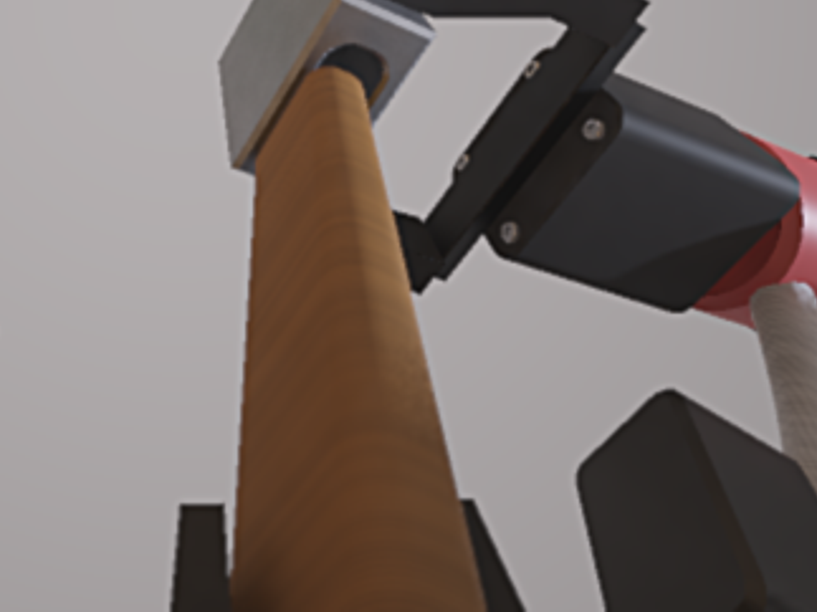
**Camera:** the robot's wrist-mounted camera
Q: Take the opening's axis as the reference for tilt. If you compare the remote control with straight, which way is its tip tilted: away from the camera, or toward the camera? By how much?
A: Away from the camera, 6.2 degrees

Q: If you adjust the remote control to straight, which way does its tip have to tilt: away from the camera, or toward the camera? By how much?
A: Toward the camera, 6.2 degrees

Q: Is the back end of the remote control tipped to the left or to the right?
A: left

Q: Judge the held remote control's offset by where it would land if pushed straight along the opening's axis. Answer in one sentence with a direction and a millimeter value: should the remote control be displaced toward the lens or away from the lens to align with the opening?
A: It should be displaced 1.6 mm toward the lens.

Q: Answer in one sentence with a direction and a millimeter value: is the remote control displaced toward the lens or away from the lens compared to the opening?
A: It is displaced 1.6 mm away from the lens.

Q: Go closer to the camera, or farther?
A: Closer.

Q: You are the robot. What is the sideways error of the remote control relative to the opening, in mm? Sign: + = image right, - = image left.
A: -5.2 mm

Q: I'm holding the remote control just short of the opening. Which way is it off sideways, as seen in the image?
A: Left.
